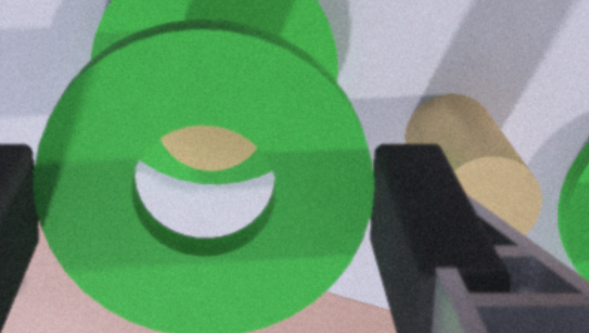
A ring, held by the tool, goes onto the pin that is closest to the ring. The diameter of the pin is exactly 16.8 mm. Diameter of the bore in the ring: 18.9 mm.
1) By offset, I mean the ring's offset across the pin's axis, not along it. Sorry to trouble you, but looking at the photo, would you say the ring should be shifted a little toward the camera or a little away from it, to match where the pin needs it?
toward
